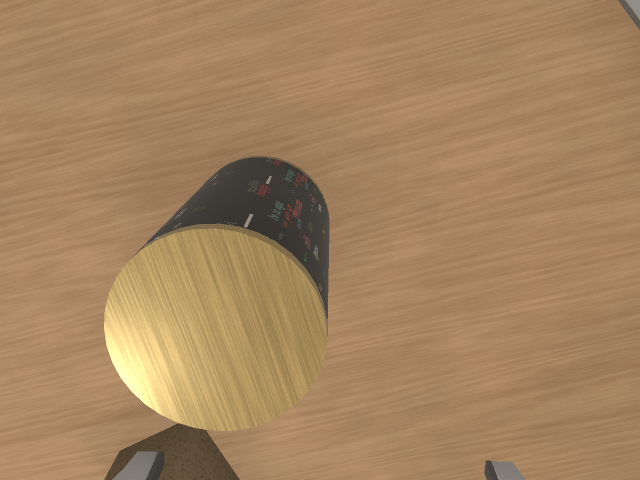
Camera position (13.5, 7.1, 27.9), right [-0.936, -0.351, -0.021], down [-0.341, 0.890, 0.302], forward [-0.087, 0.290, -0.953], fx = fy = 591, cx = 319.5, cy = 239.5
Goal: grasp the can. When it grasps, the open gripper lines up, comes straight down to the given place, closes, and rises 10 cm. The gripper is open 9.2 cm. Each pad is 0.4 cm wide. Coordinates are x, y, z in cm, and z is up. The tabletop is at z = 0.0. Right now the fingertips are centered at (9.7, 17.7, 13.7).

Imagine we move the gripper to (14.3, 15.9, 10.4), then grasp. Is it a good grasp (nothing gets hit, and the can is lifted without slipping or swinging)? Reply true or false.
true
